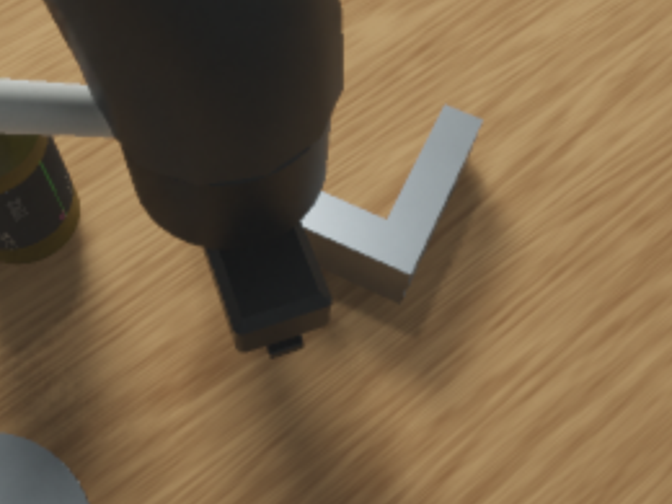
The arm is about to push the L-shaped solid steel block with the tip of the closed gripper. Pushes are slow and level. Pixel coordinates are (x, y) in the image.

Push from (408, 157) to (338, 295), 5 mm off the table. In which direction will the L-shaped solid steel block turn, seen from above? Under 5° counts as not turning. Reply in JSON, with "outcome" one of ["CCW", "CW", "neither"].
{"outcome": "neither"}
